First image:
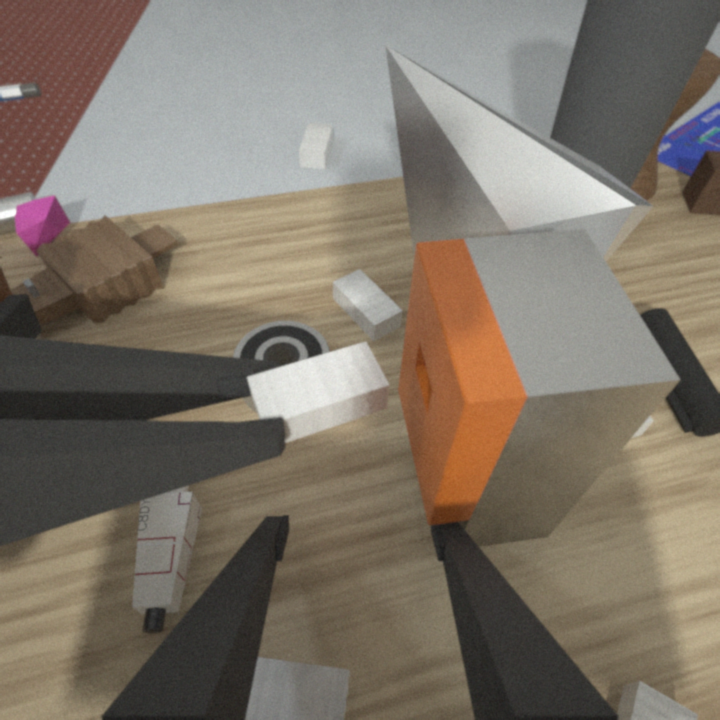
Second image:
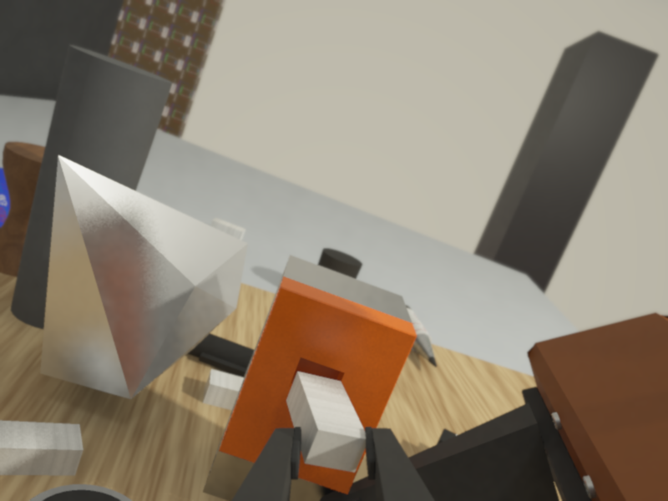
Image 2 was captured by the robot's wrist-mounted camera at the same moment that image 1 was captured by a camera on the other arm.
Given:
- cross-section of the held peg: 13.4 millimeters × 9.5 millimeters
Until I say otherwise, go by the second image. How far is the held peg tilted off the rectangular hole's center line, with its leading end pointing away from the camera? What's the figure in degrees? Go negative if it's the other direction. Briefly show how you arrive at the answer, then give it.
Leading end at (313, 390)
20 mm back along its center line: (329, 431)
If it were straight, that would be at (311, 426)
The difference has a component of 4.9 px farther from the camera
At about 3.58 px/mm, that's 4.9 / 3.58 = 1.4 mm
Its back end leans asin(1.4 / 20) = 4° that way, so its leading end points closer to the camera
Answer: -4
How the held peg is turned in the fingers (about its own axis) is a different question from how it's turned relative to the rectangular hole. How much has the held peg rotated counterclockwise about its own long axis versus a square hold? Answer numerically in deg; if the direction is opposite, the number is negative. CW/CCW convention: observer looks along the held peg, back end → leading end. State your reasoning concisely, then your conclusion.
Across its leading end, its midline runs from (291, 386) to (335, 395)
Square in the fingers, that would run from (290, 393) to (336, 388)
So it's rolled about 21° clockwise
Answer: -21
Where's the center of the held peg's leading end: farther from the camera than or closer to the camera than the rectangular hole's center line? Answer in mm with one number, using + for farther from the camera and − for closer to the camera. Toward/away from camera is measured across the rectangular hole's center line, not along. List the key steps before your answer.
The second image: leading end at (313, 390), rectangular hole at (316, 379)
The first image: leading end at (376, 375), rectangular hole at (423, 377)
Let g be the gap along the axis, d the offset away from the second image's camera, and s the offset to the right in the second image
s ≈ -0.7 mm
In the second image it looks 3.1 mm out along the axis: 0.43 g + 0.91 d = 3.1
In the first image it looks 10.7 mm out along the axis: 0.98 g + 0.13 d - 0.16 s = 10.7
Solving: g = 11.0 mm, d = -1.8 mm
Answer: -1.8
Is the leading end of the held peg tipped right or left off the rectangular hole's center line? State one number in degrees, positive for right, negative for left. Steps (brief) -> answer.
Leading end at (313, 390)
20 mm back along its center line: (329, 431)
If it were straight, that would be at (311, 426)
The difference has a component of 18.4 px right
At about 3.95 px/mm, that's 18.4 / 3.95 = 4.7 mm
Its back end leans asin(4.7 / 20) = 14° that way, so its leading end points left
Answer: -14
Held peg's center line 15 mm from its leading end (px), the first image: (315, 394)
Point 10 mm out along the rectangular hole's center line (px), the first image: (381, 382)
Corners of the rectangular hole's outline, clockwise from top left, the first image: (419, 340), (432, 390), (427, 415), (415, 367)
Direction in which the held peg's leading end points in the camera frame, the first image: [0.93, -0.28, 0.24]
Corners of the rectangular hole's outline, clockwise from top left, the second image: (300, 357), (344, 372), (332, 402), (288, 386)
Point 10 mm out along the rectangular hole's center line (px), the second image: (315, 394)
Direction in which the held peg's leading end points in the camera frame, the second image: [-0.23, -0.30, 0.93]
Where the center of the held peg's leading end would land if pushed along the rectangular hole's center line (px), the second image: (314, 374)
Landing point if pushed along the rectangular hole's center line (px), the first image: (422, 370)
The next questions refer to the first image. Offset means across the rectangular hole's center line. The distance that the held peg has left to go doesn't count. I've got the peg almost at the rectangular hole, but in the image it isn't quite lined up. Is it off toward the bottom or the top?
top
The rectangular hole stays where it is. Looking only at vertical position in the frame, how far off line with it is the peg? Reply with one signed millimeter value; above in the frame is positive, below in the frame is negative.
+1.8 mm
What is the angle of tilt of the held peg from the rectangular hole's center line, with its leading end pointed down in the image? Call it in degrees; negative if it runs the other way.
-11
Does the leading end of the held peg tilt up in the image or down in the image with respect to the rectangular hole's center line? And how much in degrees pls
11° up
